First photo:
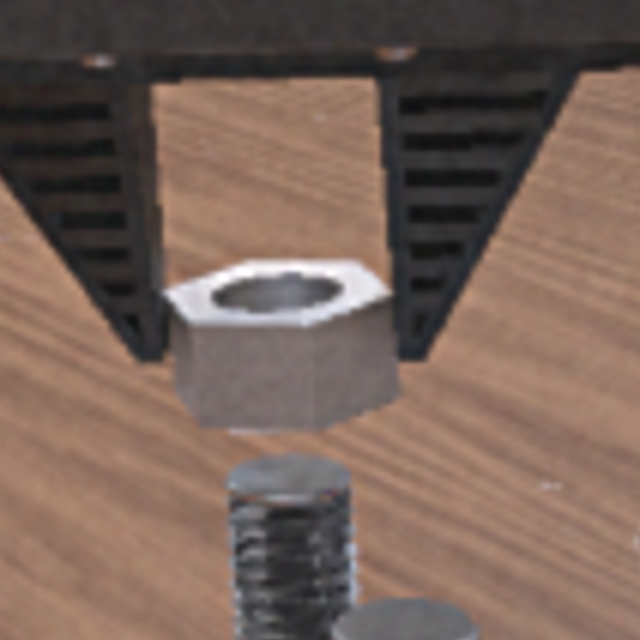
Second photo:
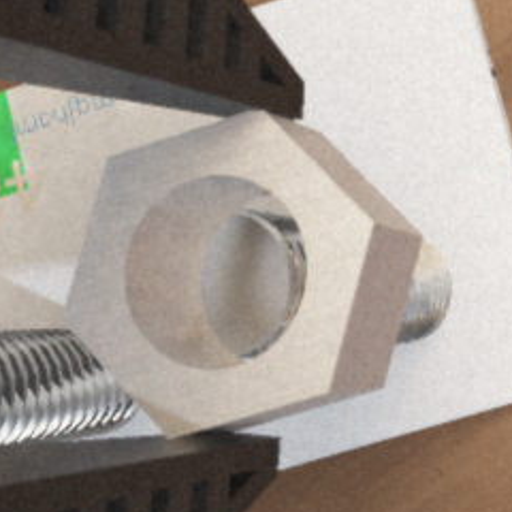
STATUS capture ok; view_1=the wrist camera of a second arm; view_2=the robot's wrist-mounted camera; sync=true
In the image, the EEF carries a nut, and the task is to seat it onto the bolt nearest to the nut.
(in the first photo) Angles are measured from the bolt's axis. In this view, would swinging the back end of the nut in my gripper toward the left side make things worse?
Yes

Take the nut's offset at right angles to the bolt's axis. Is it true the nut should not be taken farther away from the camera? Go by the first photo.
Yes
